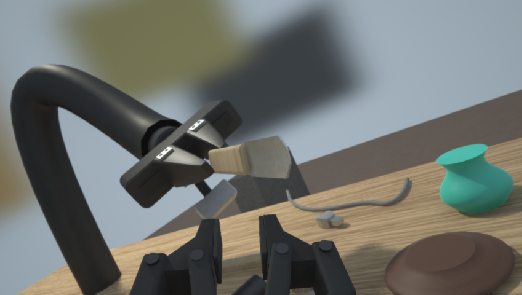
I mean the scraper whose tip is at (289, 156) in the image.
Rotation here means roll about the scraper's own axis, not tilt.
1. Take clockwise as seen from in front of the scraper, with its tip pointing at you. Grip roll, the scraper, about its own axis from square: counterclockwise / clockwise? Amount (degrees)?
Clockwise, 31°
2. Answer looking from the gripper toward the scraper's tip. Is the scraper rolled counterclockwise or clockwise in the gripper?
Counterclockwise
